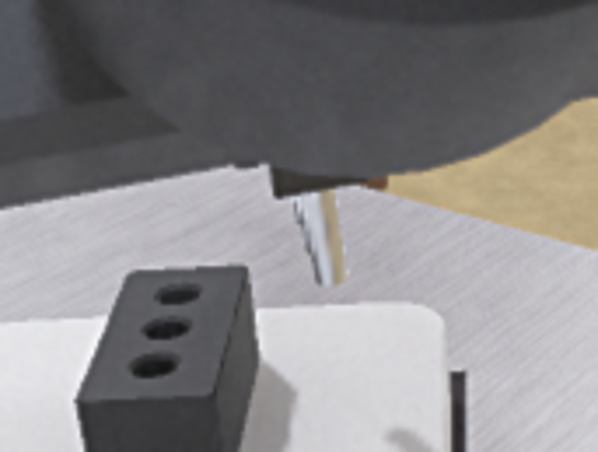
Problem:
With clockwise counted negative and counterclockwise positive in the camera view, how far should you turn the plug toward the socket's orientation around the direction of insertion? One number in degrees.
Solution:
-12°
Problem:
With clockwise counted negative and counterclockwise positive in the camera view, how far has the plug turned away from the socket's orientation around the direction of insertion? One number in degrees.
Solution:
+12°
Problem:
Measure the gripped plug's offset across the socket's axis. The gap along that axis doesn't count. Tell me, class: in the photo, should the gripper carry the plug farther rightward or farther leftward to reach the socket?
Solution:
It should carry it farther leftward.
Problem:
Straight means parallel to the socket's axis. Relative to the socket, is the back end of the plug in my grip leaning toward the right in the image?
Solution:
No
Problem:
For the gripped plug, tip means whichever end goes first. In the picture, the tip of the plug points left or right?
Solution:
right
